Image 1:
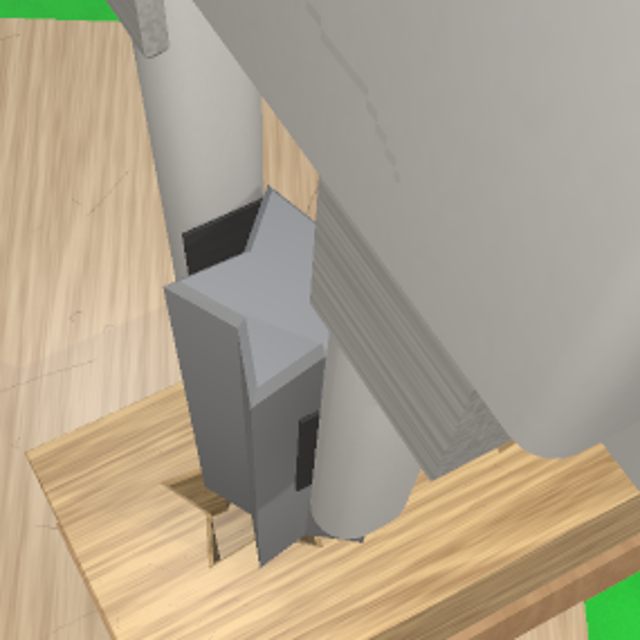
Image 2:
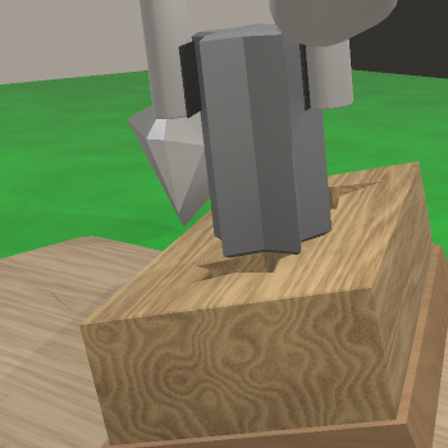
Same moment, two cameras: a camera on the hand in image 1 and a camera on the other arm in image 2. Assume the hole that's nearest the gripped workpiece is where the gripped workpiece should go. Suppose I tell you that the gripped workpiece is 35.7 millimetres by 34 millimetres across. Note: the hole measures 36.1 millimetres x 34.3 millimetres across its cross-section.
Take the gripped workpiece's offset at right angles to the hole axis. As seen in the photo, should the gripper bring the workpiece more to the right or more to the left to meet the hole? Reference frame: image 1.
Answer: It should bring it more to the left.
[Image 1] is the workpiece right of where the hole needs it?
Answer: yes
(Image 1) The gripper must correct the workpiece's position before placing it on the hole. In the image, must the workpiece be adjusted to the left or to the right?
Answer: To the left
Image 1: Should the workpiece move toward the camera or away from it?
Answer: away
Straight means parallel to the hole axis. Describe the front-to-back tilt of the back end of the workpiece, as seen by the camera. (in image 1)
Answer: Leaning toward the camera
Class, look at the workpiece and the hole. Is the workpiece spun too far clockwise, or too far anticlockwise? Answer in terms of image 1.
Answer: anticlockwise
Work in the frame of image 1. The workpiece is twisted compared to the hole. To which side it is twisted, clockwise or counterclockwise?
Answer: Counterclockwise
